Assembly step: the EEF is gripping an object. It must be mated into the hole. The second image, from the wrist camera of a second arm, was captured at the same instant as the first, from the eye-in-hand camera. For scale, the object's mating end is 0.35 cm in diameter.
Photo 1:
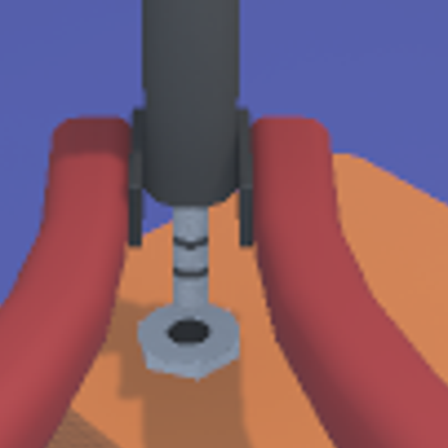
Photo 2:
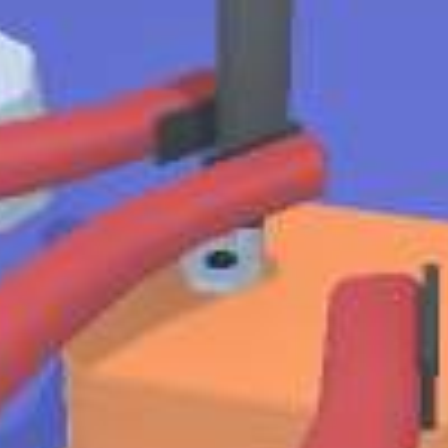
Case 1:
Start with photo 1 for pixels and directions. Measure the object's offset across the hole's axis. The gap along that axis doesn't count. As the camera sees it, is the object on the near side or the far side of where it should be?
the far side
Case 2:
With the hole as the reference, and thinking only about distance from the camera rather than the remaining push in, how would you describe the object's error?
Further from the camera than the target
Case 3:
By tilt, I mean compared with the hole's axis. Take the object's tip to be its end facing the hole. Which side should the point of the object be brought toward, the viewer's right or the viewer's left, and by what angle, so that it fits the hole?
The viewer's right, 2°
